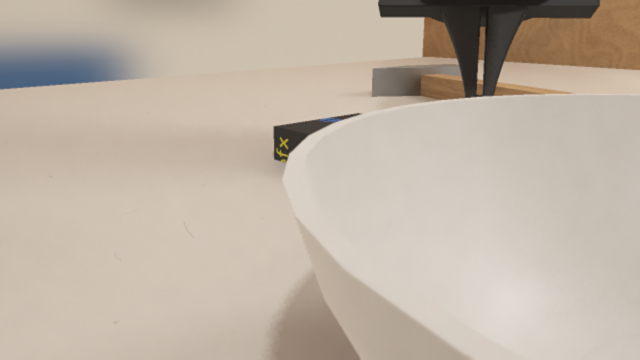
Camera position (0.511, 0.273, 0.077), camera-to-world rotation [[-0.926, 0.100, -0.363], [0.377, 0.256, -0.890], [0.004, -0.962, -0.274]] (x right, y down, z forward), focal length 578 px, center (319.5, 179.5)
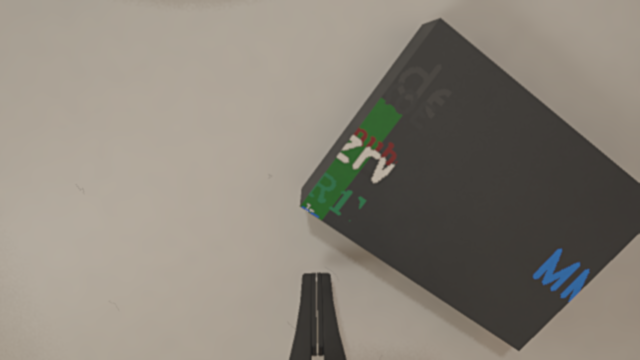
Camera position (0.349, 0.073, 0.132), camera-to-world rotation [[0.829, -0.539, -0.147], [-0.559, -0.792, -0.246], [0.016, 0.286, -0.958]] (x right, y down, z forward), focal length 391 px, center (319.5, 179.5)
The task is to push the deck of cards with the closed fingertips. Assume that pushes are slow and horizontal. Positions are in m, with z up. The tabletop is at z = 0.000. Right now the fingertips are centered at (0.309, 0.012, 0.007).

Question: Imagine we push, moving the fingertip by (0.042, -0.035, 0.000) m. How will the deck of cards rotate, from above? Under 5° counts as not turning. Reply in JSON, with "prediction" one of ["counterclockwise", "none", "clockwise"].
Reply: {"prediction": "counterclockwise"}

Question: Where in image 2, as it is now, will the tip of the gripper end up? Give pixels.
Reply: (465, 290)
